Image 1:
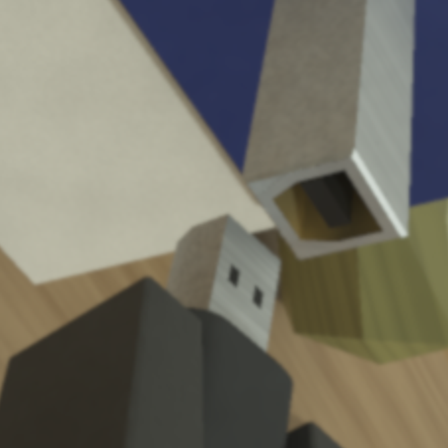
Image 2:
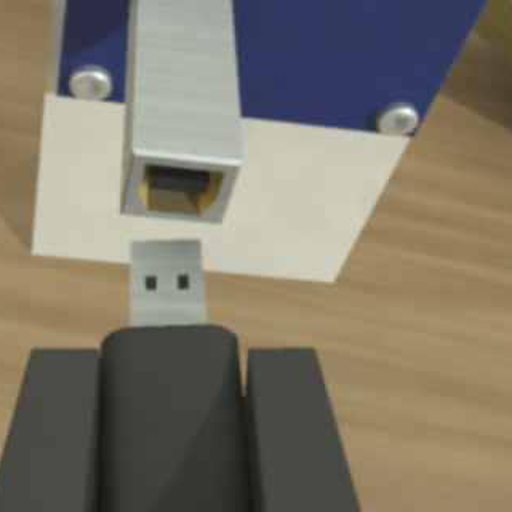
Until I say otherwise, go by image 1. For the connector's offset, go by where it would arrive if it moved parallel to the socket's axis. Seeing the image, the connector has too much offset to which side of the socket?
The left
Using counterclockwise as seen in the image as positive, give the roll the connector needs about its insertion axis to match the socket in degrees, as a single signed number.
-10
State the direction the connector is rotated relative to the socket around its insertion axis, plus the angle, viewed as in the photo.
counterclockwise, 10°
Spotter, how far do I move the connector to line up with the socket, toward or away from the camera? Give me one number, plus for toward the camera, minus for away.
+5.7 mm
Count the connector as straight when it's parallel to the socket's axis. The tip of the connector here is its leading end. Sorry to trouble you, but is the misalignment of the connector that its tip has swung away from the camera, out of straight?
No
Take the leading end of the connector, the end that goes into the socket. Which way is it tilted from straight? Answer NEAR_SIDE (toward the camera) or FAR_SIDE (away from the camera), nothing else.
NEAR_SIDE
